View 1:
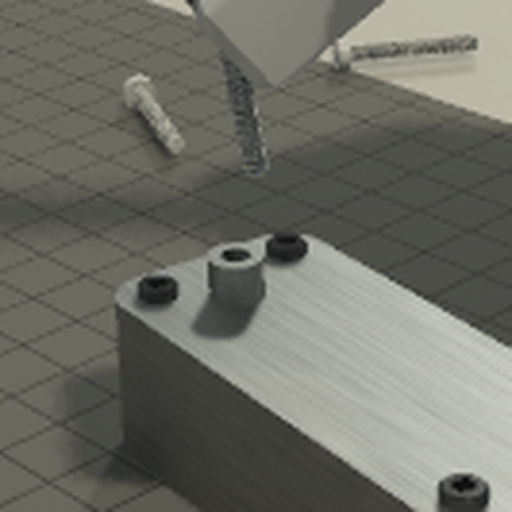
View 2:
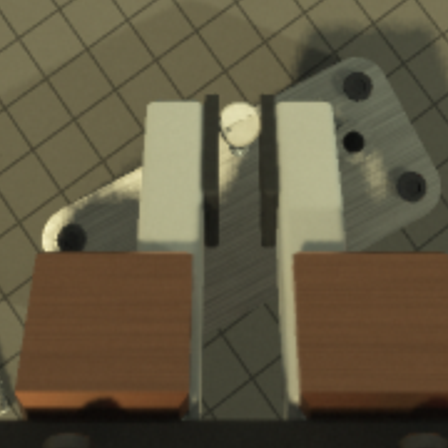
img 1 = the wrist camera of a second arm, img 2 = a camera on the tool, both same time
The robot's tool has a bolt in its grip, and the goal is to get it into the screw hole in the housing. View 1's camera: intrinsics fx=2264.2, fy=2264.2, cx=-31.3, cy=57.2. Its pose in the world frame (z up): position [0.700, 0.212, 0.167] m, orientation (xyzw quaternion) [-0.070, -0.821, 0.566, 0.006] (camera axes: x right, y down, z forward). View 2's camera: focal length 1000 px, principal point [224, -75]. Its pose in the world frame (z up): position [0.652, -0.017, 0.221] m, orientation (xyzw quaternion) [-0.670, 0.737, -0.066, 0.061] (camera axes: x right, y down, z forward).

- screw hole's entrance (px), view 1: [235, 255]
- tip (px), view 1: [257, 172]
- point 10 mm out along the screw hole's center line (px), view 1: [233, 182]
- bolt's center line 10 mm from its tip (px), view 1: [240, 93]
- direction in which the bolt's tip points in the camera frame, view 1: [0.23, 0.90, 0.36]
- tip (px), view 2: [238, 147]
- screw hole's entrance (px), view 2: [353, 142]
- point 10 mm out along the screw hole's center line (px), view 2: [361, 144]
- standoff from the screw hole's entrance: 21 mm
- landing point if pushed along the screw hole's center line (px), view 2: [237, 143]
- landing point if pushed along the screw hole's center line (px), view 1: [261, 332]
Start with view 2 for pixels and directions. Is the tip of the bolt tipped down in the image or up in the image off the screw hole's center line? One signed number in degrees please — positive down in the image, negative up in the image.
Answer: 9
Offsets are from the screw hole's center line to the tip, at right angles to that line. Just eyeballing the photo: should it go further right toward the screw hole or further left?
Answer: It should go further right.
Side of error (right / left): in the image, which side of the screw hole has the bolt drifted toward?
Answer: Left
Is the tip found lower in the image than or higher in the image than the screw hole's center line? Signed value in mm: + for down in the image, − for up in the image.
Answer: 0
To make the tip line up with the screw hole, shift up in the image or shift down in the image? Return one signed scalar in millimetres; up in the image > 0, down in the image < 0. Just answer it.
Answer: 0
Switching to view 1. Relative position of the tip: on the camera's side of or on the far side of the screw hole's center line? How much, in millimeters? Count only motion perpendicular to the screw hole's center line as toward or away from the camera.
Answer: camera's side, 20 mm
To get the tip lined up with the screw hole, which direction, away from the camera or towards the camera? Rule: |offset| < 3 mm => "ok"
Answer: away
